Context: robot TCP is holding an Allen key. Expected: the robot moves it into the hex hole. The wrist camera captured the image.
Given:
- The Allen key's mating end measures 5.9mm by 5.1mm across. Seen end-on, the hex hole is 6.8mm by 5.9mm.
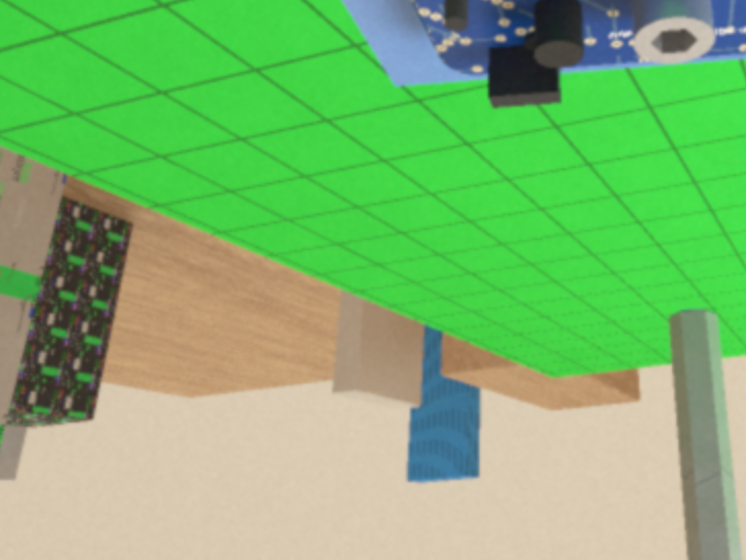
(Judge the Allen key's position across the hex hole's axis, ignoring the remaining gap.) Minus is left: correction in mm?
0.9 mm
